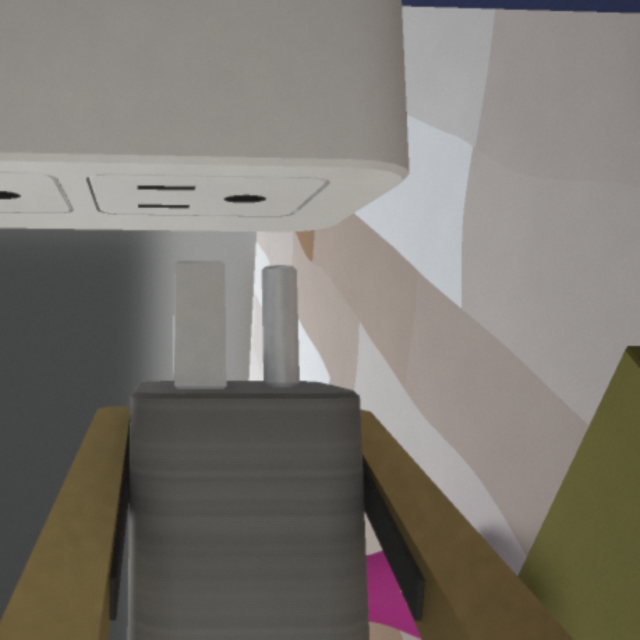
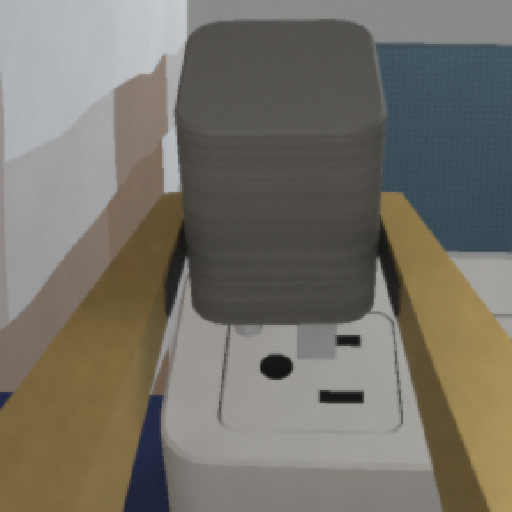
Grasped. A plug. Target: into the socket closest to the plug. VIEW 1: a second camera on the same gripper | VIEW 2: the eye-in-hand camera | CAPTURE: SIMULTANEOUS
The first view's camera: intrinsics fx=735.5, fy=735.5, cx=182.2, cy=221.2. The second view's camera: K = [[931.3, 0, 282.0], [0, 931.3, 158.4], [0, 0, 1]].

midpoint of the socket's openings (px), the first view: (202, 198)
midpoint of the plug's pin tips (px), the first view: (235, 266)
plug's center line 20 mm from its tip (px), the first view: (237, 419)
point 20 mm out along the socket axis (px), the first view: (201, 346)
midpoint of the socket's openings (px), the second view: (310, 367)
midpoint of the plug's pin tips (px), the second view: (284, 328)
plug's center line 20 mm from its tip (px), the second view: (282, 235)
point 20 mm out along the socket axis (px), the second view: (312, 281)
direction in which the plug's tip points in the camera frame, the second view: [0.01, 0.82, 0.58]
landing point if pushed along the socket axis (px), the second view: (284, 367)
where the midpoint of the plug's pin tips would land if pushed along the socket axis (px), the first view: (235, 198)
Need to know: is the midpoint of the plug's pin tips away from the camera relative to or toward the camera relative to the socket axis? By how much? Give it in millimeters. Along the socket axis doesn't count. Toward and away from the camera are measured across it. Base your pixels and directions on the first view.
0.3 mm away
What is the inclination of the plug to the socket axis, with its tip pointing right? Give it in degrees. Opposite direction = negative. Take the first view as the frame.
0
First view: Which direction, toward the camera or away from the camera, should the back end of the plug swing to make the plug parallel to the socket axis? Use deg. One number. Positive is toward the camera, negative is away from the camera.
0
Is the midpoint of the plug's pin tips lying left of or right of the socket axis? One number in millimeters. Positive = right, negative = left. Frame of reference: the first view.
4.5
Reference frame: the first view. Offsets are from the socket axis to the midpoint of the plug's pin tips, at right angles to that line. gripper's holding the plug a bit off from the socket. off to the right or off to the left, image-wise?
to the right
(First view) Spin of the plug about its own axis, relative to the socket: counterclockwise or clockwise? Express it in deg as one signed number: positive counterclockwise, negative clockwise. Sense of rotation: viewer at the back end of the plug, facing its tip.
2
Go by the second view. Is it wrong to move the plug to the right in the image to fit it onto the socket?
No
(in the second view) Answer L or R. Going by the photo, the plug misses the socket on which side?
L
